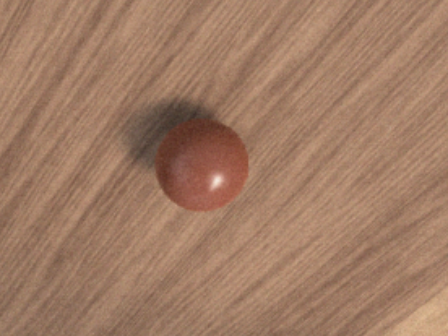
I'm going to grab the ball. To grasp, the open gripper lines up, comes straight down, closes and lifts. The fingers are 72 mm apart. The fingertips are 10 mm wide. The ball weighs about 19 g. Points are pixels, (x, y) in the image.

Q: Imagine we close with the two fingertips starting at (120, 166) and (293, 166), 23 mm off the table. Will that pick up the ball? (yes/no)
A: yes
